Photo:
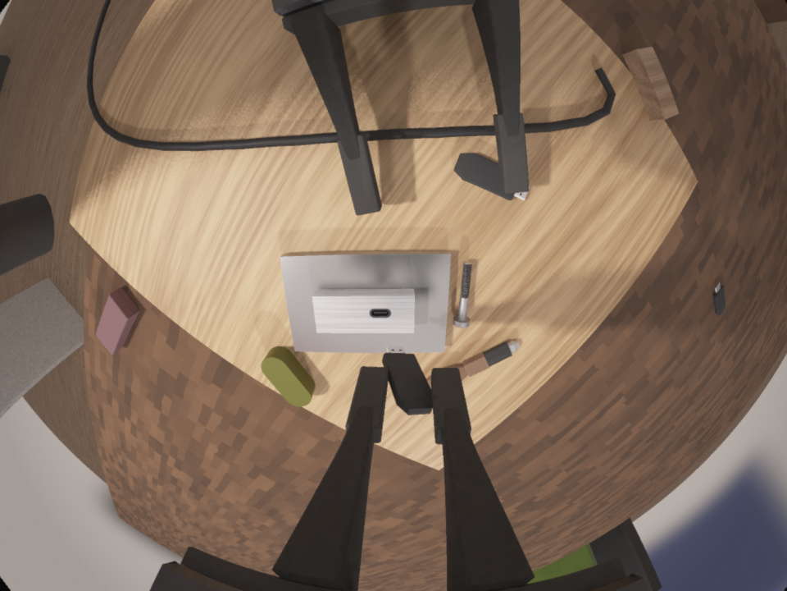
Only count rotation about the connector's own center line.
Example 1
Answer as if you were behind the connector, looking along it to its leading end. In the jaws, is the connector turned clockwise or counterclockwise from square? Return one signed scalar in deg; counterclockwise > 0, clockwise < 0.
-14
